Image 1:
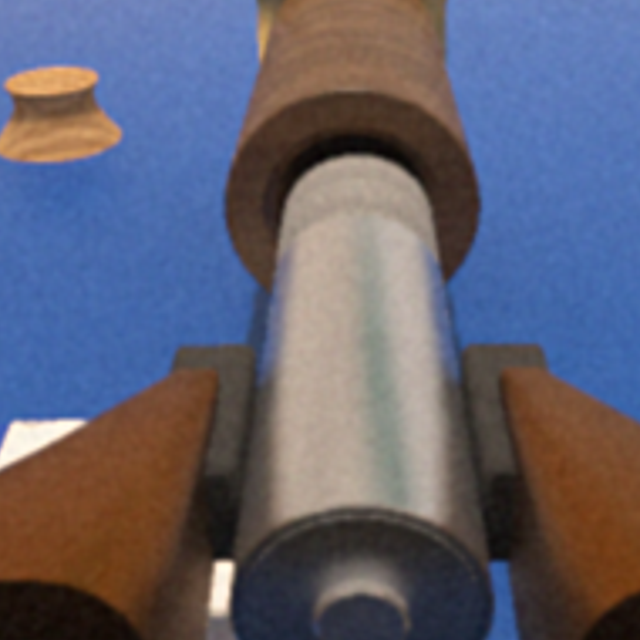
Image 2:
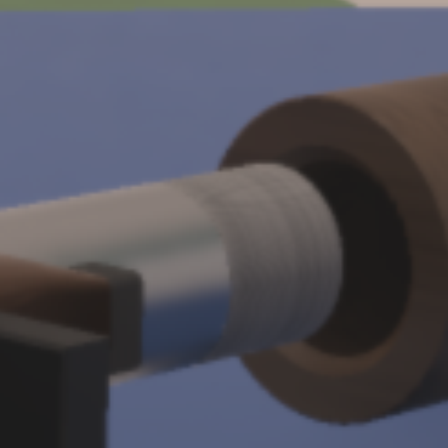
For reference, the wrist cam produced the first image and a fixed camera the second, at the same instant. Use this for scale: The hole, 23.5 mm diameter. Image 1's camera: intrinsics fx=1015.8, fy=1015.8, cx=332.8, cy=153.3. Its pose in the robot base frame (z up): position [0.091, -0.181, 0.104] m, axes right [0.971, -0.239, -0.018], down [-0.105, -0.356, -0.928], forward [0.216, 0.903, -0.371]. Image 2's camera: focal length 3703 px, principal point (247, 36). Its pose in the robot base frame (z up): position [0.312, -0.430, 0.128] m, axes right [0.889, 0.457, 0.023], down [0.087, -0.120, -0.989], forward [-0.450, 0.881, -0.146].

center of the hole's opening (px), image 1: (352, 210)
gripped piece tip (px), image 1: (357, 223)
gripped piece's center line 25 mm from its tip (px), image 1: (358, 314)
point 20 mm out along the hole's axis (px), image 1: (352, 274)
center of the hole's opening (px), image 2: (323, 260)
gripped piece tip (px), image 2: (275, 253)
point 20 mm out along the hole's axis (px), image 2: (208, 285)
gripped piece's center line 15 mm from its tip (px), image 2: (187, 271)
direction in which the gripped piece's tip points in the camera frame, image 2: [0.67, -0.09, 0.74]
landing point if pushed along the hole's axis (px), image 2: (329, 242)
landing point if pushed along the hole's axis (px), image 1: (357, 196)
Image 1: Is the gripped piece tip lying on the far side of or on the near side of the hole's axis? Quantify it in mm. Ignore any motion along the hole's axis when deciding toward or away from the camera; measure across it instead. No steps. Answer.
2.4 mm to the near side
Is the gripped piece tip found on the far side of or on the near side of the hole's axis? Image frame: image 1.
near side
